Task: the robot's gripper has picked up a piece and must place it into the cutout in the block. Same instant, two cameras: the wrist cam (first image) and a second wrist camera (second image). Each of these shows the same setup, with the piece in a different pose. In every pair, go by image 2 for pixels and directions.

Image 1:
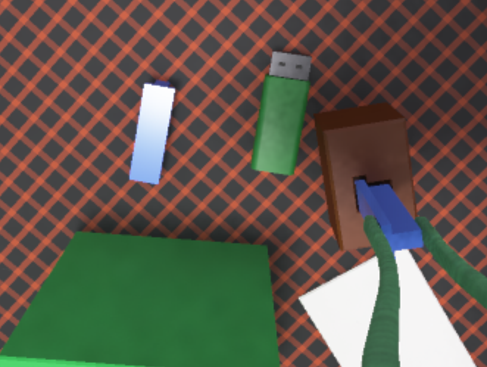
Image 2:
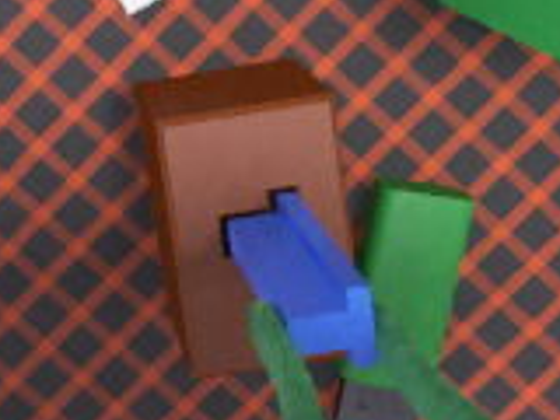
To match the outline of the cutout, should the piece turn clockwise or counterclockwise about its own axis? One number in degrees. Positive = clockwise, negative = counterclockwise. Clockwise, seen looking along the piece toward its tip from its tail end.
0

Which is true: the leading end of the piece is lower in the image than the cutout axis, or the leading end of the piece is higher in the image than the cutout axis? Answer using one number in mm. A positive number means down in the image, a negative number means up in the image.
-0.3

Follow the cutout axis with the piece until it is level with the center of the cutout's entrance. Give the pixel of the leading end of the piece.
x=263, y=229

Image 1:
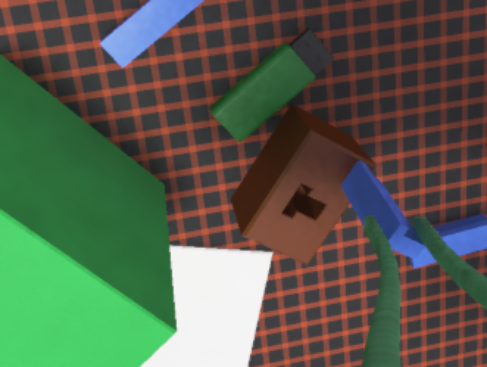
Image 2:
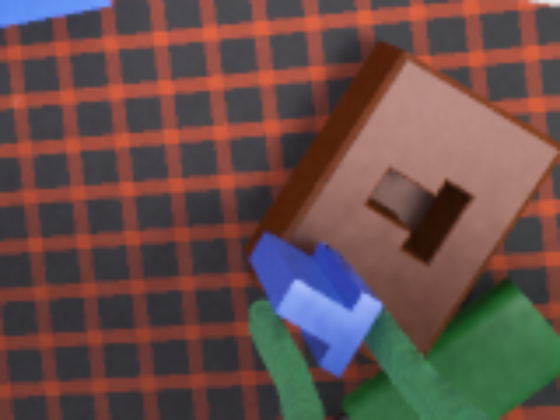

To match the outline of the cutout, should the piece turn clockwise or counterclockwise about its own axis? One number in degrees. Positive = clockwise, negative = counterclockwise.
2

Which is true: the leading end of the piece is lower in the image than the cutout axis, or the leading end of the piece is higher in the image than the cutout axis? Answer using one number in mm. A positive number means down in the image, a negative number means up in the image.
8.8

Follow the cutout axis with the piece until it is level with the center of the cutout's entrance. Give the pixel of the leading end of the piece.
x=288, y=261

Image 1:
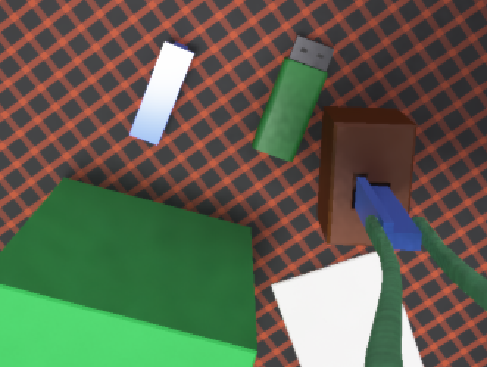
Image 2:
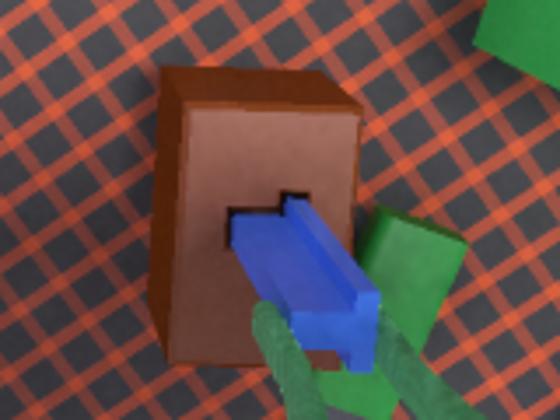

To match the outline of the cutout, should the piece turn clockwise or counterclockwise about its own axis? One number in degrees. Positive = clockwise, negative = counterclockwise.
0

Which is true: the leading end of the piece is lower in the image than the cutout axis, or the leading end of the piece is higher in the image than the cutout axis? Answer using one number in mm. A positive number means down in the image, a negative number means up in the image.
0.0

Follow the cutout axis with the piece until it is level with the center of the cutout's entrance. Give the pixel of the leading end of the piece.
x=266, y=229

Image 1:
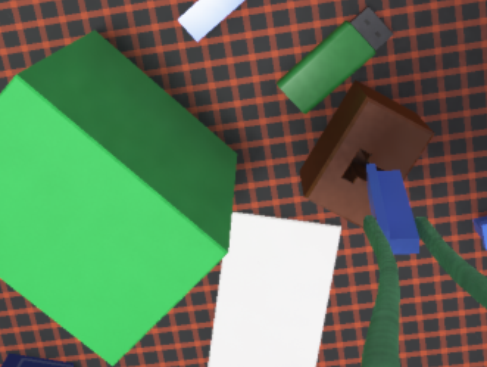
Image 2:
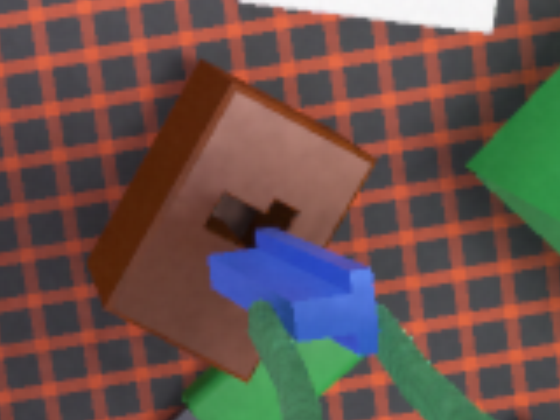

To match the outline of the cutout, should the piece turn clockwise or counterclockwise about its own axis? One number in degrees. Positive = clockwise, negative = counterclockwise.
35

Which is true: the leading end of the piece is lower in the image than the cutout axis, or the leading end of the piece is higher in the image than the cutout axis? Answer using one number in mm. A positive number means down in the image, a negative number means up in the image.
2.7

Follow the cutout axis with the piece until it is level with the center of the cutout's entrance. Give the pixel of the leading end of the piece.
x=225, y=243
